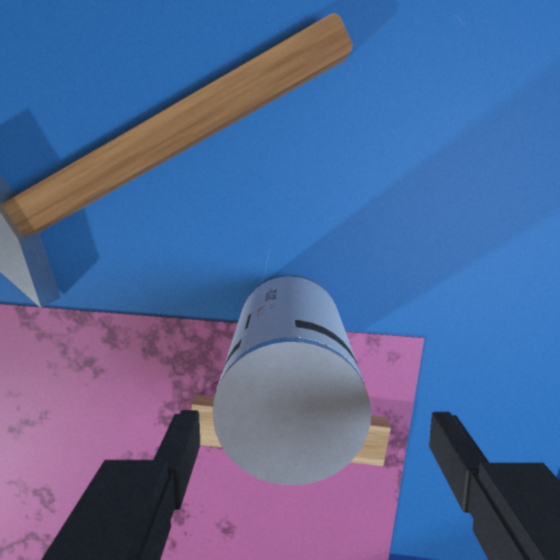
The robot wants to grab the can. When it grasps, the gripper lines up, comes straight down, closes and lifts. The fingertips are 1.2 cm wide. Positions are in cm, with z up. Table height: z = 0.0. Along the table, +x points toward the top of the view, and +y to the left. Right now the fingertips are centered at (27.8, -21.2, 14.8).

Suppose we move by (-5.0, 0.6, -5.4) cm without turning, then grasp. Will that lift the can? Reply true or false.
false

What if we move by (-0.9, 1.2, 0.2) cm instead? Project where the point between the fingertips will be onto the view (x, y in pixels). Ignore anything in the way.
(281, 454)

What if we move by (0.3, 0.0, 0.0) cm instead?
(314, 421)
